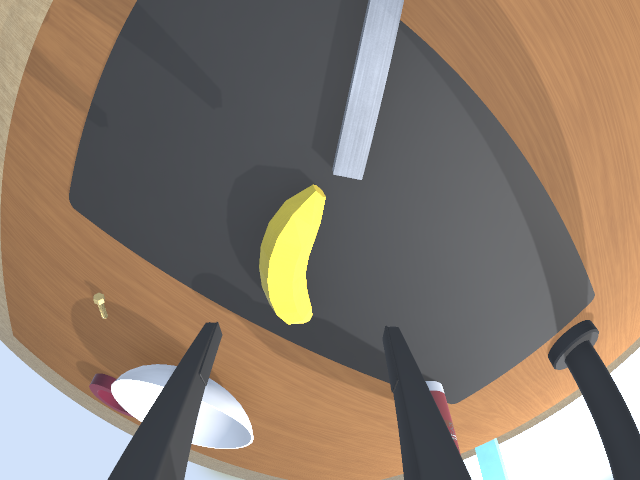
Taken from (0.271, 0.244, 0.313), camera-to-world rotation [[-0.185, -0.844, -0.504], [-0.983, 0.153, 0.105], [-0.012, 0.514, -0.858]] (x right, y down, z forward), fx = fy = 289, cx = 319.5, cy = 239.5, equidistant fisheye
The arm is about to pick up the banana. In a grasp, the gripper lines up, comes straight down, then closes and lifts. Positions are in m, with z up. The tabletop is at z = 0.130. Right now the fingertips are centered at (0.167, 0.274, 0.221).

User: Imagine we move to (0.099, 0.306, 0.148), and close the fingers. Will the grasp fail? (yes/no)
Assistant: yes
